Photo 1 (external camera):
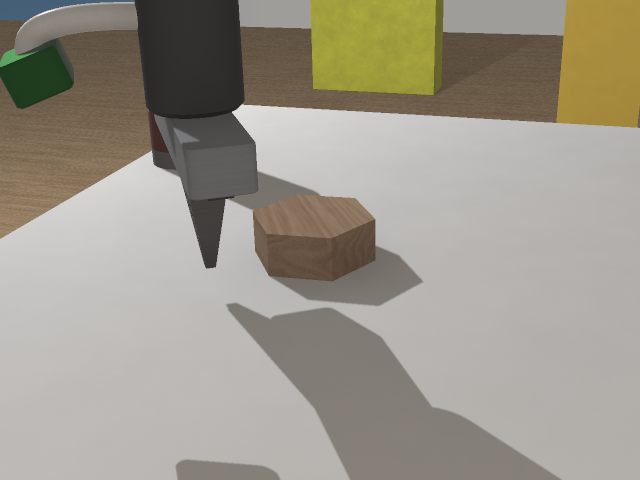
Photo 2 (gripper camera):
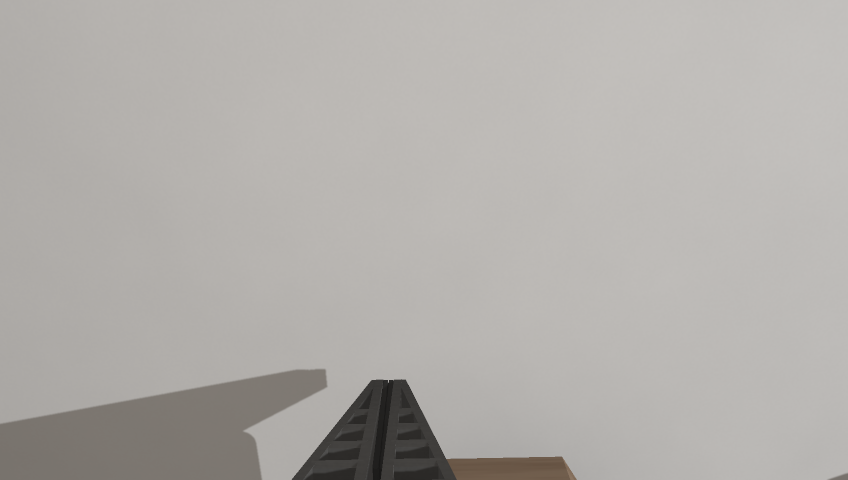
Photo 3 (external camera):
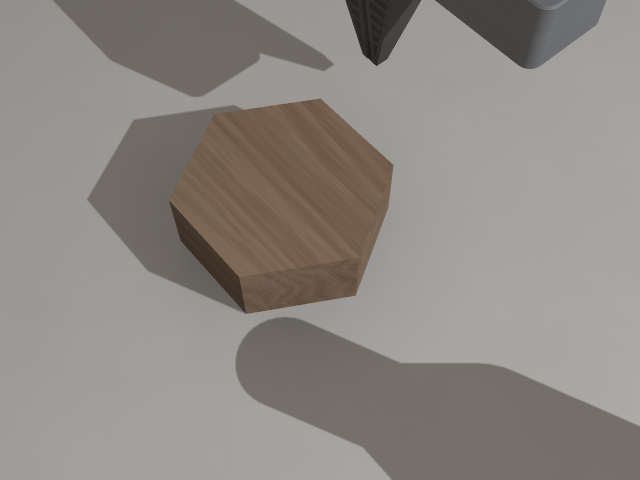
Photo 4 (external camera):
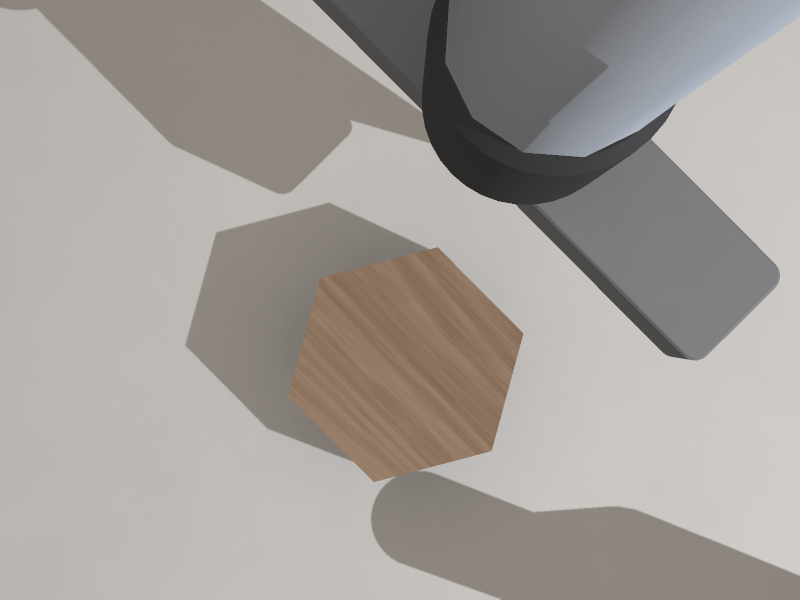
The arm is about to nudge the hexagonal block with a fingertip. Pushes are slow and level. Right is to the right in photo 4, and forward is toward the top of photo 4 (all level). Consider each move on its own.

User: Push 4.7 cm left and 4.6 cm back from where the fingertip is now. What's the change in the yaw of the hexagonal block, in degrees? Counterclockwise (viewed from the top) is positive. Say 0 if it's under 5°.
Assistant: 16

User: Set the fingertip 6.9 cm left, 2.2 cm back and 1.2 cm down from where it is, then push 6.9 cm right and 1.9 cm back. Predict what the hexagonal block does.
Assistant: It slides, and turns clockwise by about 25° (seen from above).

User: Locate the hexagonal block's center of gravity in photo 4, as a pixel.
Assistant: [405, 362]

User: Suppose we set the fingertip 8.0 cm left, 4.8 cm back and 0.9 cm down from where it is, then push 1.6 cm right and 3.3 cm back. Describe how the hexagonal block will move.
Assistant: It slides, and turns counterclockwise by about 25° (seen from above).

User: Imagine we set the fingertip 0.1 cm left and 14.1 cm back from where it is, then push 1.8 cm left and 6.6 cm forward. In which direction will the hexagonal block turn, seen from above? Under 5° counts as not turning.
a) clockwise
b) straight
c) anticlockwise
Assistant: c

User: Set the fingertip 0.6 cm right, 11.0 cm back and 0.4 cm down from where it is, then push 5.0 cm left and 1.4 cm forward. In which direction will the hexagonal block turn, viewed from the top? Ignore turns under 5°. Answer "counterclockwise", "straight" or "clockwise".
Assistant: clockwise

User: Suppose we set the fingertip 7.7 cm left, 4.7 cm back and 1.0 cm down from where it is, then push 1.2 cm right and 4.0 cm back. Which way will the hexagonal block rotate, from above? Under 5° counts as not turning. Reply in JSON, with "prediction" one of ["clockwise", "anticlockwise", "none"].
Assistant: {"prediction": "anticlockwise"}

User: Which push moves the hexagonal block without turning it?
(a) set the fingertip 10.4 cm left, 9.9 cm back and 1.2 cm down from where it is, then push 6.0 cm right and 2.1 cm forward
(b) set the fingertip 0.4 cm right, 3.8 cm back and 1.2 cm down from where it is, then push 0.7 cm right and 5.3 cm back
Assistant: (a)

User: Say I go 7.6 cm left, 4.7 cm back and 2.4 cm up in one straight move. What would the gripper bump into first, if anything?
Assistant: Nothing

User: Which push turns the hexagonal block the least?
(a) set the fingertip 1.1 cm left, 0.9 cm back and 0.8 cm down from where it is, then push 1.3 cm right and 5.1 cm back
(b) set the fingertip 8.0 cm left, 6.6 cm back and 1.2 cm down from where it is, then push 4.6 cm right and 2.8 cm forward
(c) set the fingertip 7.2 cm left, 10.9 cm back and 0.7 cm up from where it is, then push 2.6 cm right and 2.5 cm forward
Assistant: (c)

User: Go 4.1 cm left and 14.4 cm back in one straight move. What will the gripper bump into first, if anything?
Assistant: The hexagonal block
